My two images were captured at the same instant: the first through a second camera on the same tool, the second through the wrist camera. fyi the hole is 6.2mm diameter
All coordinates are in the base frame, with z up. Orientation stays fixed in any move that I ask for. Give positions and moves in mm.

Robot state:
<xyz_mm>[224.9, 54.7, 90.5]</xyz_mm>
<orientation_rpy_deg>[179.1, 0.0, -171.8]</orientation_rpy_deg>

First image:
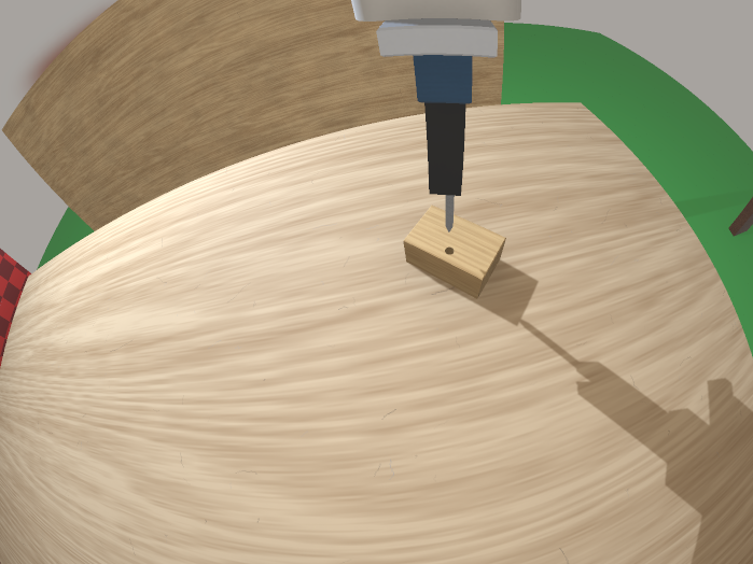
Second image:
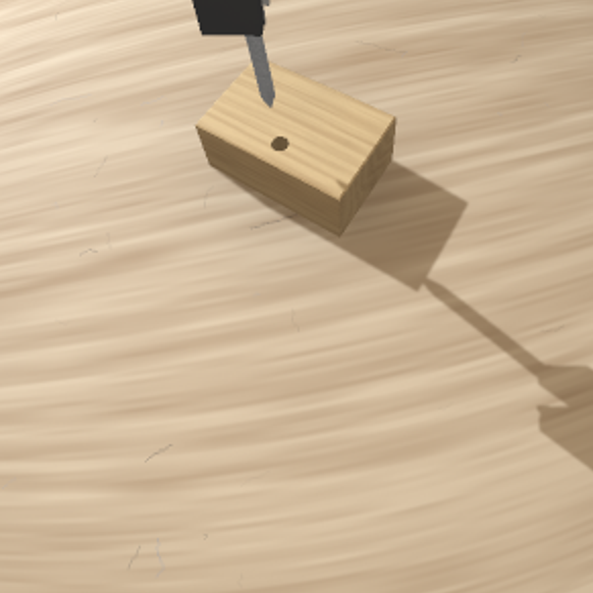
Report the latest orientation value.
[179.1, 0.0, -171.8]
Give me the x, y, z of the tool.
[224.9, 54.7, 90.5]
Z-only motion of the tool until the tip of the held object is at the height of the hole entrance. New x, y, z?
[224.9, 54.7, 70.7]
